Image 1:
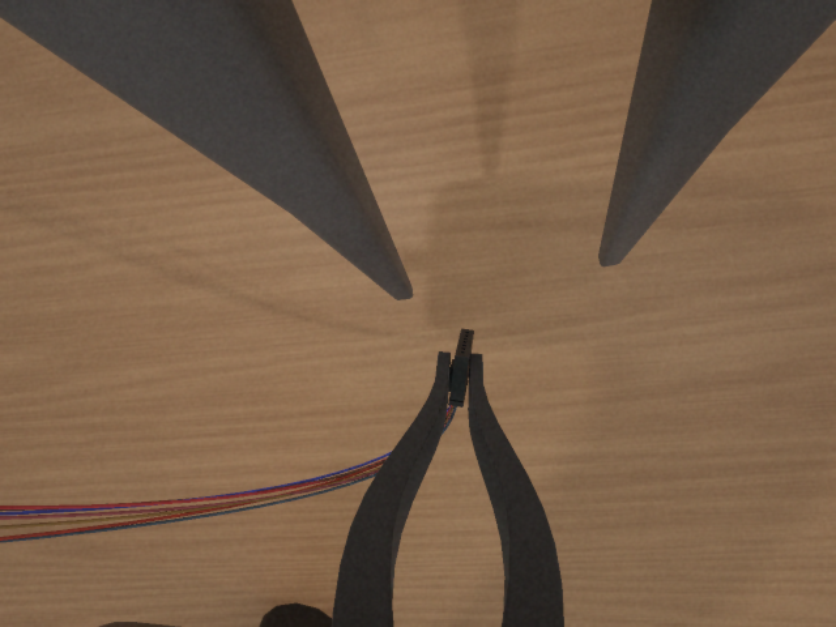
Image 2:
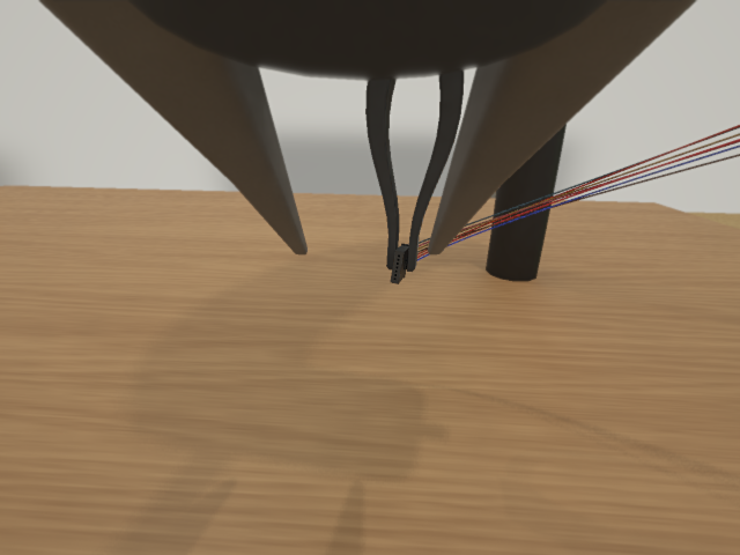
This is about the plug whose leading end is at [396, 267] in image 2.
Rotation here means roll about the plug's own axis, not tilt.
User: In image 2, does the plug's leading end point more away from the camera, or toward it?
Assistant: toward
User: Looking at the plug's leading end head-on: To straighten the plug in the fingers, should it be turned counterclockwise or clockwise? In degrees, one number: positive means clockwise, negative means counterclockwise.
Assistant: -5
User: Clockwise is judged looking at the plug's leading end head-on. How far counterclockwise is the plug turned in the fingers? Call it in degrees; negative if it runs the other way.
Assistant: -5
